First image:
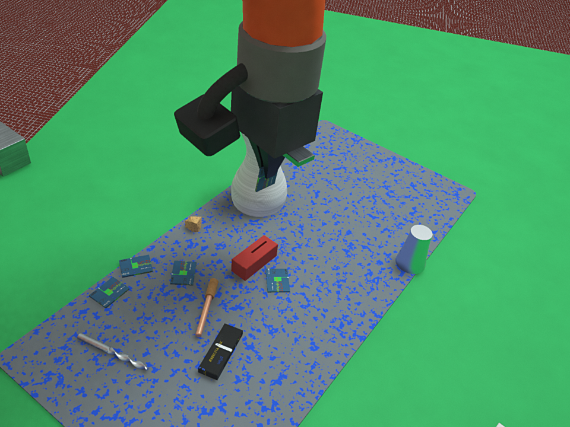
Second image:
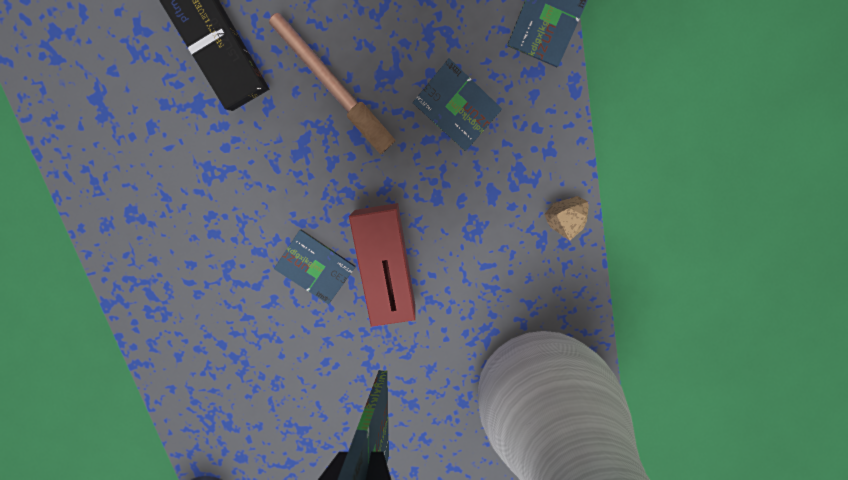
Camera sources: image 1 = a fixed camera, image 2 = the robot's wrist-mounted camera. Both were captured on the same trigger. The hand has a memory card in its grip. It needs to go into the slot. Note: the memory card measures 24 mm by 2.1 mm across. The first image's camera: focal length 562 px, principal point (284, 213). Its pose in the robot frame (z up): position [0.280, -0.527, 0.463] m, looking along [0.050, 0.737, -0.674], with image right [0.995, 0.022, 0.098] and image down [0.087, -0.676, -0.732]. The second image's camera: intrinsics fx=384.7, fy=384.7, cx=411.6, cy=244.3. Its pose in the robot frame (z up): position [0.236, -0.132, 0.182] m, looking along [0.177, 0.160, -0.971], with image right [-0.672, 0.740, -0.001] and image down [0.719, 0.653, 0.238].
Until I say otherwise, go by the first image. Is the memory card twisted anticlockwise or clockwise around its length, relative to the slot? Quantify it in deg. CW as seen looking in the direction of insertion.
Clockwise, 9°
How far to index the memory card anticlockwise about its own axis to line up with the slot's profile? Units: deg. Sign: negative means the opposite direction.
9
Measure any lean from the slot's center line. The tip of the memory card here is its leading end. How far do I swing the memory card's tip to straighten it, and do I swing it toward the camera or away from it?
5°, toward the camera
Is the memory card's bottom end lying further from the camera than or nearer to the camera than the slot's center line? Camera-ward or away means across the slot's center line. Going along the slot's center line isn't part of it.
Further
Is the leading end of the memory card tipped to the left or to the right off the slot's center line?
Left
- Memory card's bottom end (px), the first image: (264, 187)
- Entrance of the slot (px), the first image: (259, 247)
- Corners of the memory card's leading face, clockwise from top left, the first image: (254, 191), (273, 182), (274, 183), (256, 192)
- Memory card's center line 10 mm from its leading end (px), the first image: (266, 180)
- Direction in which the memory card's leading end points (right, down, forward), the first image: [-0.19, 0.66, 0.73]
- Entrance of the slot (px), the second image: (389, 286)
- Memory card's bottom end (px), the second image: (384, 413)
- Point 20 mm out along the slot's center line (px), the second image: (386, 303)
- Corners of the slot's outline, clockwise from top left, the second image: (381, 260), (387, 259), (396, 310), (391, 311)
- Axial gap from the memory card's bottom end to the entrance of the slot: 81.4 mm
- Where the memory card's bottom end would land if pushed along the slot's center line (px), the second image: (397, 293)
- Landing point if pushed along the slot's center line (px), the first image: (259, 243)
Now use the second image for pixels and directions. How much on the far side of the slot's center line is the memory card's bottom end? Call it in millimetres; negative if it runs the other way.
2.8
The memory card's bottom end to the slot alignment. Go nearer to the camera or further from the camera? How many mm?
Nearer, 2.8 mm
